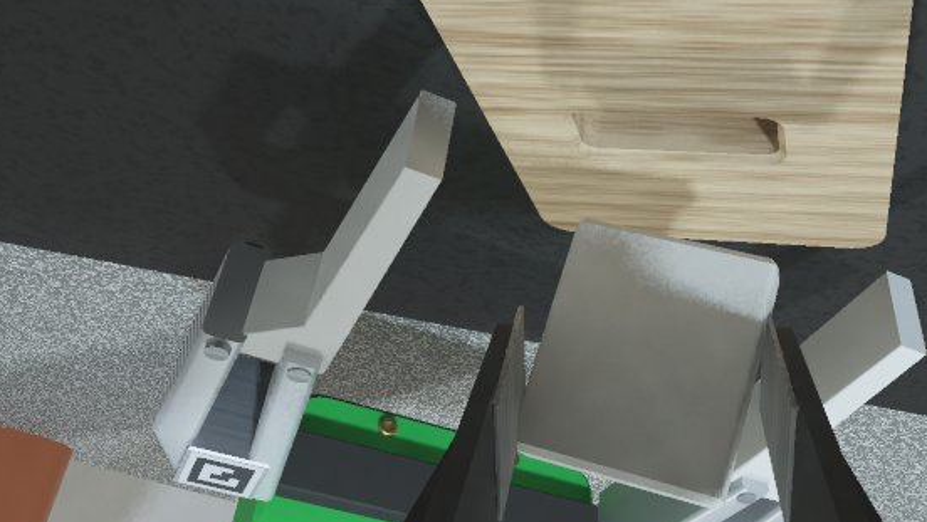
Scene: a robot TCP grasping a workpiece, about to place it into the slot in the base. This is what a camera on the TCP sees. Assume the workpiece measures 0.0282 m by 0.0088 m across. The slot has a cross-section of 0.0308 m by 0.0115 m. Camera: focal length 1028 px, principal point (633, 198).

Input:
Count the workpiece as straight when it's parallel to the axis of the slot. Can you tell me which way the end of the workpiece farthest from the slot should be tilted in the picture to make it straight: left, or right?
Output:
Right
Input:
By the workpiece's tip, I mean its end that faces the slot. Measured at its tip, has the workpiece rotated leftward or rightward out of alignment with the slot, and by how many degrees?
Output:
Rightward, 8°
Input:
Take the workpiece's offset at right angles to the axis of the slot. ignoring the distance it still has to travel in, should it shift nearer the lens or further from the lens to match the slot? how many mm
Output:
further from the lens, 3.9 mm
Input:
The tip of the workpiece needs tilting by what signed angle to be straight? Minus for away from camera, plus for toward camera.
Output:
-7°
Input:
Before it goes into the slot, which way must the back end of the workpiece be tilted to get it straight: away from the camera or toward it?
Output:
The back end must be tilted 7° toward the camera.
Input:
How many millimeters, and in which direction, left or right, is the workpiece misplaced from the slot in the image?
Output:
2.9 mm, right
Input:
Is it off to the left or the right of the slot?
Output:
right
